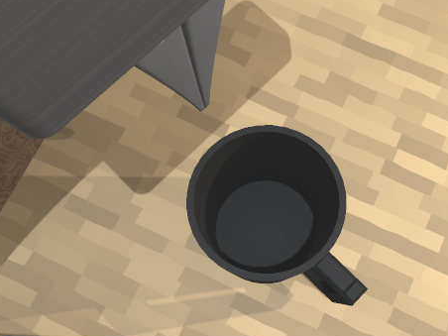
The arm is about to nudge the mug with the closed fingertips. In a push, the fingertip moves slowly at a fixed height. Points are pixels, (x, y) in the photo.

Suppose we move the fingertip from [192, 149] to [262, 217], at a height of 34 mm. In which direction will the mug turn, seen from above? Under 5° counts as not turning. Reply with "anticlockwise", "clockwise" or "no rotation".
no rotation
